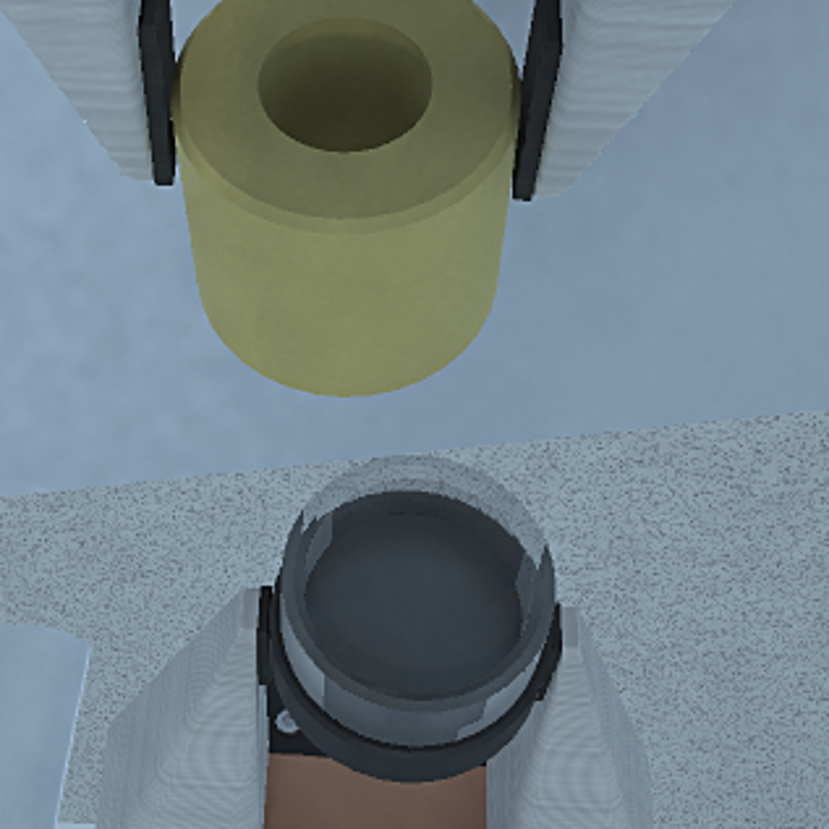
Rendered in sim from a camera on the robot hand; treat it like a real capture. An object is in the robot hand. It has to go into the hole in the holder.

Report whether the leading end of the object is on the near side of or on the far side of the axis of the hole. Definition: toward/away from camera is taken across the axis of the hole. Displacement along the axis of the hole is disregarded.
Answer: far side
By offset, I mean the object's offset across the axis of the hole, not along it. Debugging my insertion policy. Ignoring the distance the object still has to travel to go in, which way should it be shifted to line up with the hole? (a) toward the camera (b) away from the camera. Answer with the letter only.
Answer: a
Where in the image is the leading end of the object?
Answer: [347, 264]
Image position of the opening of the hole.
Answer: [418, 577]
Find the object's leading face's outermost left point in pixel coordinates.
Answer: [198, 249]
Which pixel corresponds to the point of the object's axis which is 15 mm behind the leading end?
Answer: [346, 170]
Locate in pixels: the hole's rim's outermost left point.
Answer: [304, 563]
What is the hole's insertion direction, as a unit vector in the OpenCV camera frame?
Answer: [-0.01, 0.56, 0.83]
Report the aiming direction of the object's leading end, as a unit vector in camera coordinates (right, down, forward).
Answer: [0.03, 0.55, 0.84]
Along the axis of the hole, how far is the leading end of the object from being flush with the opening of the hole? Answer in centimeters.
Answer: 6.40 cm
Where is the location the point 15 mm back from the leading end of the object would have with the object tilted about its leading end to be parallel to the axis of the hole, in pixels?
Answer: [352, 167]
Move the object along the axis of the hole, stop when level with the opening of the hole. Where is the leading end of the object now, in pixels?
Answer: [330, 545]
